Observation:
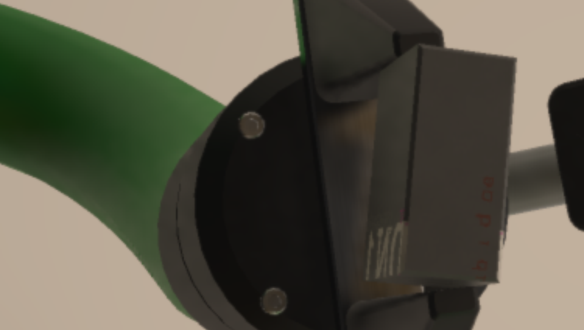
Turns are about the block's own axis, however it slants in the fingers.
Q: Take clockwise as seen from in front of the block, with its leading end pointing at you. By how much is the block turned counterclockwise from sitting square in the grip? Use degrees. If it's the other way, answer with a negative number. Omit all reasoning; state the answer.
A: -13

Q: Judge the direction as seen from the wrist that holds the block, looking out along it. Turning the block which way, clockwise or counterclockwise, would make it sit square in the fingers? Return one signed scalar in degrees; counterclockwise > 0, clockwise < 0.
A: -13

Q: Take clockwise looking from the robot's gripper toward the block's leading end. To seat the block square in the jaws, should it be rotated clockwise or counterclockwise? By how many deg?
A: Clockwise, 13 degrees

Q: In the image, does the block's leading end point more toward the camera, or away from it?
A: Toward
